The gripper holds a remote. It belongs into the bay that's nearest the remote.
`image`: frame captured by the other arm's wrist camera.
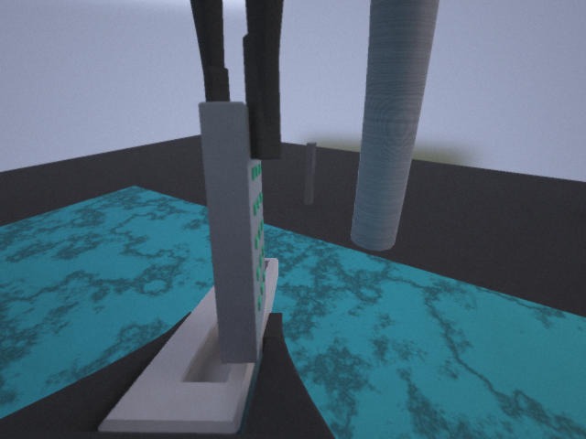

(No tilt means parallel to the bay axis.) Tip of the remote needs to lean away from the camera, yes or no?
No
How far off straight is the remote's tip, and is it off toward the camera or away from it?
7.3°, away from the camera
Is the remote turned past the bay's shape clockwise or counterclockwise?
counterclockwise
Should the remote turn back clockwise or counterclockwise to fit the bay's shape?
clockwise
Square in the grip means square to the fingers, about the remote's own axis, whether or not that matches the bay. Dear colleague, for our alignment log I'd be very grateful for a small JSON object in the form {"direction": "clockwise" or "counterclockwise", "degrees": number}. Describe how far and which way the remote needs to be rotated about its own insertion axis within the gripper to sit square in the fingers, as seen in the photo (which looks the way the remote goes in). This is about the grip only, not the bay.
{"direction": "counterclockwise", "degrees": 31.6}
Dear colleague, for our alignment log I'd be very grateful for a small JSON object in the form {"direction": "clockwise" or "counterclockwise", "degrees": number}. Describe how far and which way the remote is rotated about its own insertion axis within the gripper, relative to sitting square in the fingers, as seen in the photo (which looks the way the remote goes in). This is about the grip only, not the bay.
{"direction": "clockwise", "degrees": 31.6}
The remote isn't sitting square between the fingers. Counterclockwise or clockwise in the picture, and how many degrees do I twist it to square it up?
Counterclockwise, 31.6°
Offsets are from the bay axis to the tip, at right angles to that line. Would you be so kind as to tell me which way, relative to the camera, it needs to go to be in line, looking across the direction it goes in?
Away from the camera
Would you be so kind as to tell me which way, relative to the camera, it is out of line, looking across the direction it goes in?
Toward the camera
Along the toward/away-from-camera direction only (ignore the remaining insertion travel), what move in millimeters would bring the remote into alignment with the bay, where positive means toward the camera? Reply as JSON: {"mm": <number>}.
{"mm": -3.3}
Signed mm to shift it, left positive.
11.1 mm
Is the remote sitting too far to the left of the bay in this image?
No
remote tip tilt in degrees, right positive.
2.3
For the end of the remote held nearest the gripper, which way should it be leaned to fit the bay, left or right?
right
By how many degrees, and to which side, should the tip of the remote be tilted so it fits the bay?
2.3° to the left
